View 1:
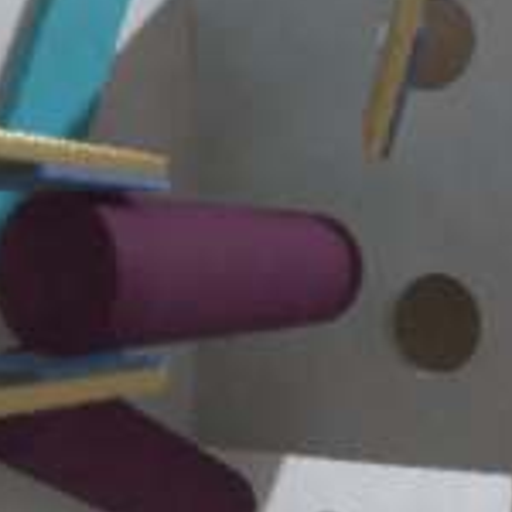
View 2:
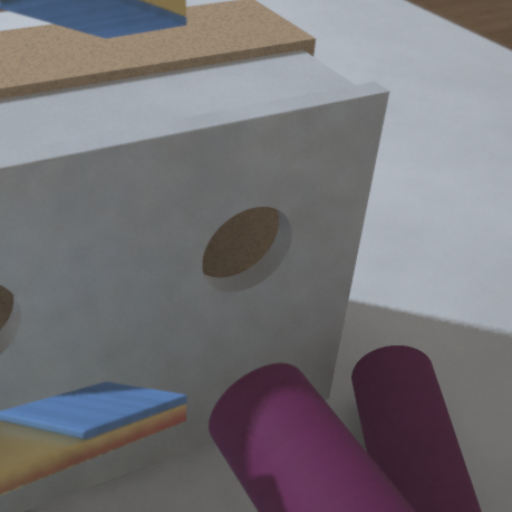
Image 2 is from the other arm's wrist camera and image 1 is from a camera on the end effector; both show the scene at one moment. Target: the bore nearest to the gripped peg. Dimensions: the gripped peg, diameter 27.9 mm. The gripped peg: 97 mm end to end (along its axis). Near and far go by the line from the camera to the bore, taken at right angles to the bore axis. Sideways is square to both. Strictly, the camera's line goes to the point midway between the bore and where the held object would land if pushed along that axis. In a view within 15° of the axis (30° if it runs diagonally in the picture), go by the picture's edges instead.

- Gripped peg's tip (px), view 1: [312, 268]
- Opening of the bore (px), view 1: [432, 324]
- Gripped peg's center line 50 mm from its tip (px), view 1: [204, 270]
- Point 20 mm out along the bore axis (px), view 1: [407, 329]
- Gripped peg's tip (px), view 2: [257, 405]
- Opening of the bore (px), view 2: [248, 250]
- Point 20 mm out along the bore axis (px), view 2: [285, 293]
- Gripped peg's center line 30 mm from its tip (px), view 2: [325, 501]
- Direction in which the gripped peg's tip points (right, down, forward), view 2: [-0.44, -0.51, 0.74]
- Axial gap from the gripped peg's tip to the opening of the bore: 35.4 mm
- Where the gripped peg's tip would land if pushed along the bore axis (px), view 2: [195, 318]
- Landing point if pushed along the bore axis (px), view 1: [366, 268]

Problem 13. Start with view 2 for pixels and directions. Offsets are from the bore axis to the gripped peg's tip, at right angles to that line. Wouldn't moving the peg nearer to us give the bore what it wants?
Yes

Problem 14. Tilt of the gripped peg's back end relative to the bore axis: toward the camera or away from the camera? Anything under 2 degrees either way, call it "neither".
neither
